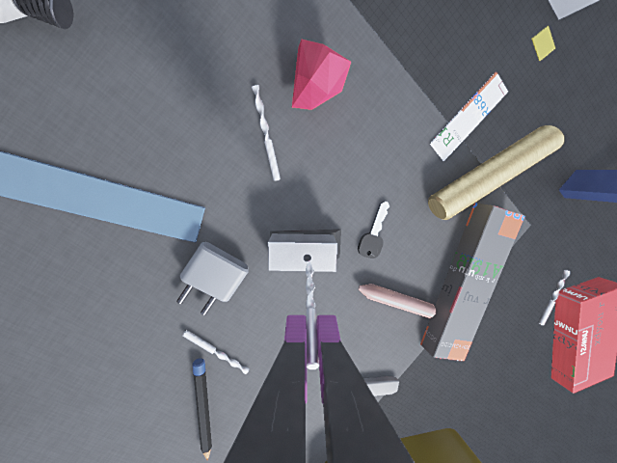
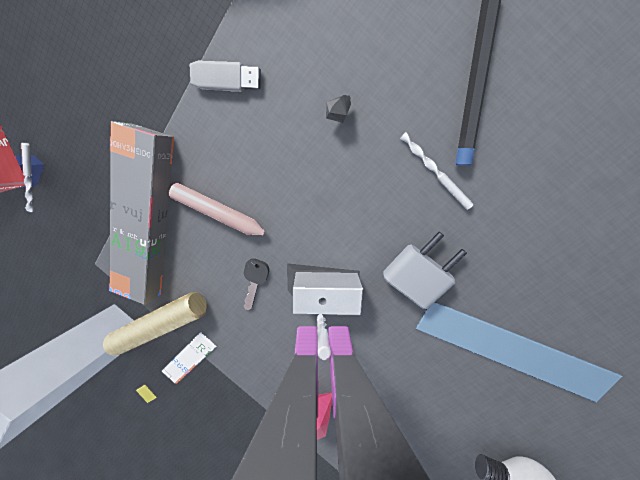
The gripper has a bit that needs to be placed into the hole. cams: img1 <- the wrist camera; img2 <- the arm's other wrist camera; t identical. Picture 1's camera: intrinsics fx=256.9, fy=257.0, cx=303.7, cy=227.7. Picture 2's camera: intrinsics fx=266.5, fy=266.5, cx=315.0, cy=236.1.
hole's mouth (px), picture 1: [307, 258]
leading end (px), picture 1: [309, 264]
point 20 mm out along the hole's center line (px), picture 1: [307, 269]
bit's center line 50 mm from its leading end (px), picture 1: [311, 337]
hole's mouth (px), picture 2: [322, 301]
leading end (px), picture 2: [321, 317]
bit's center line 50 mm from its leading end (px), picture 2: [323, 342]
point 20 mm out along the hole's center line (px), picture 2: [323, 318]
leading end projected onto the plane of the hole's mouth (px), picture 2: [320, 303]
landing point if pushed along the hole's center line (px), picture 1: [309, 255]
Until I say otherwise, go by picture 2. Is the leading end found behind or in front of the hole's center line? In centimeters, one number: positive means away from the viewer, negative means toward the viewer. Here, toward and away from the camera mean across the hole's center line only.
0.17
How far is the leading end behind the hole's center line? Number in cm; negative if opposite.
0.17
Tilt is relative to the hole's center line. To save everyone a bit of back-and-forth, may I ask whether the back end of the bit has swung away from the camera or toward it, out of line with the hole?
Toward
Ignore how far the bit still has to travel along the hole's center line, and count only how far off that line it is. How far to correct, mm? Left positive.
-1.4 mm
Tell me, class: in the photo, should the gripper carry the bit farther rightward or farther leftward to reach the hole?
It should carry it farther rightward.
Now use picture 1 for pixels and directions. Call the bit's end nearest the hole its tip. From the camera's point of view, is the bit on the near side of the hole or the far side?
The near side.
